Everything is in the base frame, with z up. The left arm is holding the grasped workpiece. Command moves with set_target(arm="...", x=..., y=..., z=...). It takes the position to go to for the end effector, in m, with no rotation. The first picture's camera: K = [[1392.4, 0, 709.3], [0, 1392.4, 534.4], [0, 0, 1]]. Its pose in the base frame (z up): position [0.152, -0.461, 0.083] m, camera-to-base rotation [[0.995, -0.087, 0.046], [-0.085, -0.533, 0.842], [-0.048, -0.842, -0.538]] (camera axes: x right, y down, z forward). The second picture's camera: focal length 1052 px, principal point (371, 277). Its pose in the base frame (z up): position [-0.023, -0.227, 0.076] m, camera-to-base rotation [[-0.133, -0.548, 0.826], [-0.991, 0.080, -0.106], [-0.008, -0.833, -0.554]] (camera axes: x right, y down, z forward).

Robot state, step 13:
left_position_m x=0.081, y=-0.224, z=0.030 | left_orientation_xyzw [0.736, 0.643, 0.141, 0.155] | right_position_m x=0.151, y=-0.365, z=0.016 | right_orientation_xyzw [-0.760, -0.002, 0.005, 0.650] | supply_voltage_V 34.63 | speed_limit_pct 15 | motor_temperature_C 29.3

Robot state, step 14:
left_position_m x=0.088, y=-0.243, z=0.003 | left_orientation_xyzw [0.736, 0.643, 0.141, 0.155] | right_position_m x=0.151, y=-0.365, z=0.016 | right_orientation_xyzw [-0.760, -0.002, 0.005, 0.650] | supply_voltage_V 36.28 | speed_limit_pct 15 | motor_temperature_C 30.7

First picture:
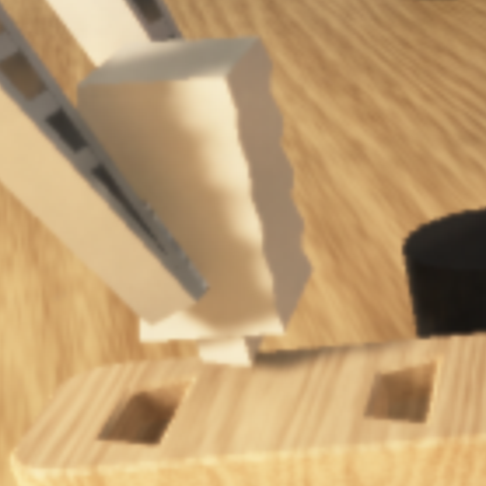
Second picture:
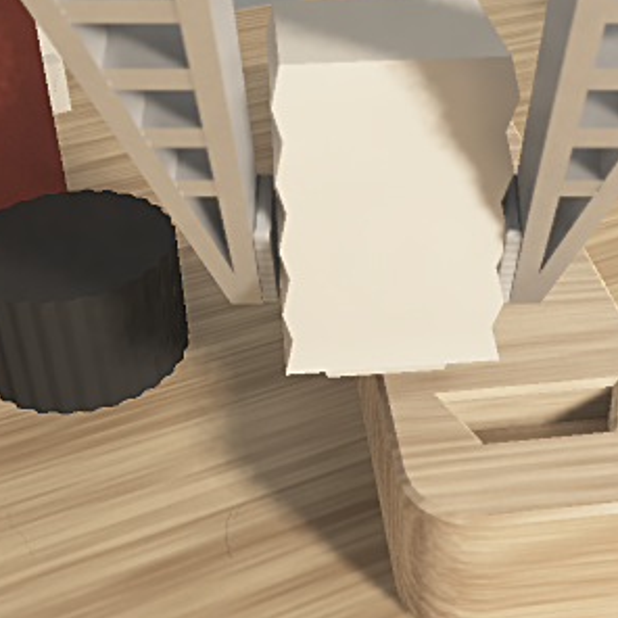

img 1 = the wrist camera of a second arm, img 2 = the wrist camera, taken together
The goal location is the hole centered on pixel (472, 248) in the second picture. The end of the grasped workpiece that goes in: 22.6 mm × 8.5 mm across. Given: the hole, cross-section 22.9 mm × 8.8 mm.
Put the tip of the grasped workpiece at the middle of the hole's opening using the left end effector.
set_target(arm="left", x=0.117, y=-0.262, z=0.001)
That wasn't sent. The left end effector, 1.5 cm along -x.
set_target(arm="left", x=0.073, y=-0.243, z=0.003)
